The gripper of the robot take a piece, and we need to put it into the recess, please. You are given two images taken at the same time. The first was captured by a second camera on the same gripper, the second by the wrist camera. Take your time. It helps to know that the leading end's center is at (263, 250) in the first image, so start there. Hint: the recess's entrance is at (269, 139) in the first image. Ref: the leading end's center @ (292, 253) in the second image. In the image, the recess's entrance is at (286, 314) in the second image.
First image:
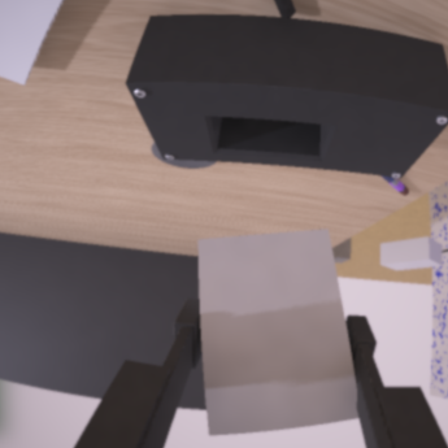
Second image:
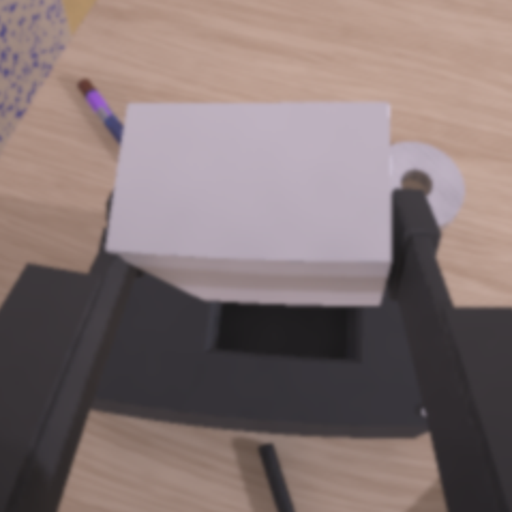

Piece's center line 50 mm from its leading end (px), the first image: (276, 364)
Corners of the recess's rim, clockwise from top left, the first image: (209, 118), (331, 127), (320, 159), (216, 152)
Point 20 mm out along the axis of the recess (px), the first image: (266, 177)
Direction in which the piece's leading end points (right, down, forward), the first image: [-0.12, -0.89, 0.44]
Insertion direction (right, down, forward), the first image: [0.06, -0.97, 0.23]
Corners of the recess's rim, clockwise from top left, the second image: (220, 269), (358, 279), (356, 358), (210, 347)
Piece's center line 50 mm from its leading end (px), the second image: (267, 212)
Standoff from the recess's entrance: 54 mm
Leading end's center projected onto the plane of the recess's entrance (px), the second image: (283, 309)
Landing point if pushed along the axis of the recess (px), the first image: (272, 141)
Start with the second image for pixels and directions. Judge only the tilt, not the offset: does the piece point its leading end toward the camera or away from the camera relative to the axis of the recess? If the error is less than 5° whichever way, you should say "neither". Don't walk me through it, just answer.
Away
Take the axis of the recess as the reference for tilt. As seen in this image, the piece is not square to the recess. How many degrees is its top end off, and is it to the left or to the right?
7.8 degrees, to the left
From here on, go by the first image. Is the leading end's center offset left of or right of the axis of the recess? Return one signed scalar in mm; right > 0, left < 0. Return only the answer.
1
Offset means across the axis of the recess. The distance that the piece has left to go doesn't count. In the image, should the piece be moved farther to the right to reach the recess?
No
